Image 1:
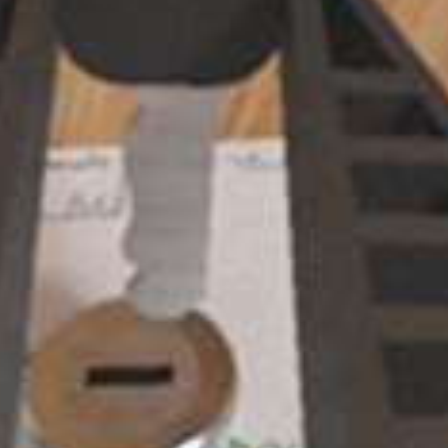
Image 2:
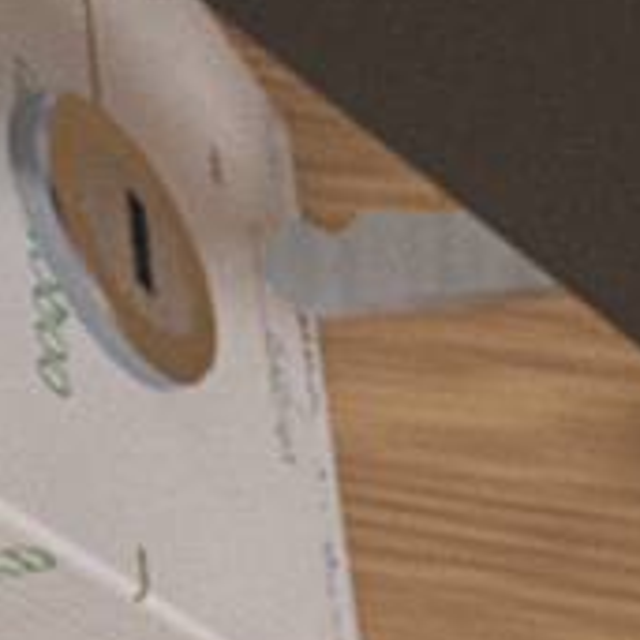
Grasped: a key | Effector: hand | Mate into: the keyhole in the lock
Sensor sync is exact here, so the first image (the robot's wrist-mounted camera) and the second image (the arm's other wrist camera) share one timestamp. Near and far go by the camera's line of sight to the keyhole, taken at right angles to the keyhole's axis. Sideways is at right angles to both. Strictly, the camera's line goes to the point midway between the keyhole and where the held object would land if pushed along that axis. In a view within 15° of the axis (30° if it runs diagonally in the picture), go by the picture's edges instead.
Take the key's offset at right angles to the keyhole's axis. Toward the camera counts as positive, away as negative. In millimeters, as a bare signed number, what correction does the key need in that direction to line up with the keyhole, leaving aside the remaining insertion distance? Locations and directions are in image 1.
-1.0

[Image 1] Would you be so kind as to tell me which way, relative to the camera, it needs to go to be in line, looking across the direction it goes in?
Away from the camera

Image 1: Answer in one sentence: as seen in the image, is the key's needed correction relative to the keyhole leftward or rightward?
Its needed correction is leftward.

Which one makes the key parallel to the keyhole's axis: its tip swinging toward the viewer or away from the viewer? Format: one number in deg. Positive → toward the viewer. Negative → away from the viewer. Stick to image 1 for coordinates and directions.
2

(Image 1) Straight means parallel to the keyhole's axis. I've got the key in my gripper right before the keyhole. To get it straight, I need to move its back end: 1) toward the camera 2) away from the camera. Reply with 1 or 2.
2

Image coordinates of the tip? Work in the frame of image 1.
(162, 310)

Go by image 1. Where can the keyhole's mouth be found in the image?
(129, 375)

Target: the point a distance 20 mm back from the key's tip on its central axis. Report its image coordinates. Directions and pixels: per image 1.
(165, 166)

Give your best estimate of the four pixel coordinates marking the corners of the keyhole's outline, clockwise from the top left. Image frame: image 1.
(87, 366), (174, 363), (173, 385), (84, 387)

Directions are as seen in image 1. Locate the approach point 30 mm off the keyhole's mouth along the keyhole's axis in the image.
(85, 167)

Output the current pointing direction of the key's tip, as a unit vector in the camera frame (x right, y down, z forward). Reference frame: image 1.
[-0.03, 0.81, 0.58]

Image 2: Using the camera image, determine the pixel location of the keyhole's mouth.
(140, 243)

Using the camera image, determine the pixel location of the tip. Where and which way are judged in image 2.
(266, 268)

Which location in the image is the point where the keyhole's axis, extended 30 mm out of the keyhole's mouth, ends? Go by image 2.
(498, 172)

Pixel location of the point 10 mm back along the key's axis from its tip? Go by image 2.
(387, 258)

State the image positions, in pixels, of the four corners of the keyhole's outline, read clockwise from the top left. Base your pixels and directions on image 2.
(124, 184), (145, 206), (155, 301), (134, 281)

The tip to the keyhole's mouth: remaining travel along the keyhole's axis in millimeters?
9.9 mm

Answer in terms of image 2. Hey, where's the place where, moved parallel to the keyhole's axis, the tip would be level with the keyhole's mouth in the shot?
(145, 292)

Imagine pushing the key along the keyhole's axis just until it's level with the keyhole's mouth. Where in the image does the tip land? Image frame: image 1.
(173, 373)

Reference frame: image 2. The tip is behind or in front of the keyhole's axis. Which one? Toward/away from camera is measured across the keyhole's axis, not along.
In front

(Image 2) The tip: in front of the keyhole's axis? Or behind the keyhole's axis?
In front

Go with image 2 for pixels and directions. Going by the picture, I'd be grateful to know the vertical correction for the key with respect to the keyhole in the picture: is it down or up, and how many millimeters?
Up, 3.6 mm

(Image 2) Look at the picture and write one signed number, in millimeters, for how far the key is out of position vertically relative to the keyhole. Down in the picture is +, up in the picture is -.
+3.6 mm
